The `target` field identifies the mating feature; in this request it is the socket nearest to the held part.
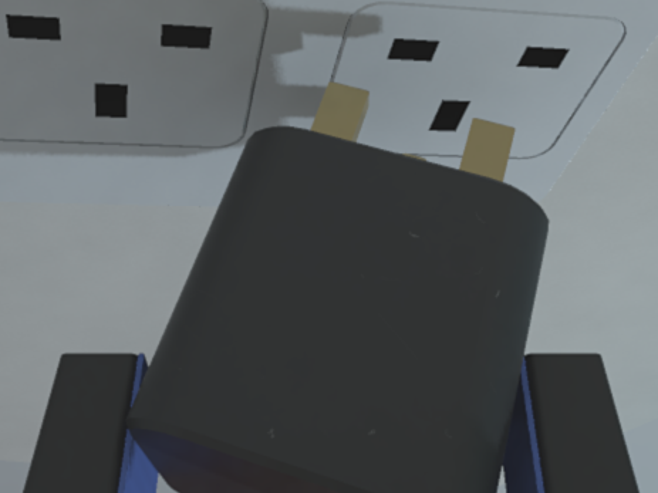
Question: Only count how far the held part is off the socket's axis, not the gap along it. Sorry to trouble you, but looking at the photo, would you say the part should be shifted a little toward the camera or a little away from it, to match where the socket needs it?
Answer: away

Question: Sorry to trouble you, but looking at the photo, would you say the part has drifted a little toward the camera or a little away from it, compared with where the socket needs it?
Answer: toward

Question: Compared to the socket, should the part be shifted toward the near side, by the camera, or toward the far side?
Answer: Toward the far side, 4.4 mm.

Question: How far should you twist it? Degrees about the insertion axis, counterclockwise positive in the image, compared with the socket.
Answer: -11.2

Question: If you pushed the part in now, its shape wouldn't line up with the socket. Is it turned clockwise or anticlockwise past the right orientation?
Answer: It's turned anticlockwise past it.

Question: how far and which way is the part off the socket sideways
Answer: 8.8 mm left

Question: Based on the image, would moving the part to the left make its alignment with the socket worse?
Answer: Yes

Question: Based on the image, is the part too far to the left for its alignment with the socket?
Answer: Yes

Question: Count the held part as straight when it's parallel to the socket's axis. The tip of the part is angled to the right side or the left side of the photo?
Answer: It is angled to the right side.
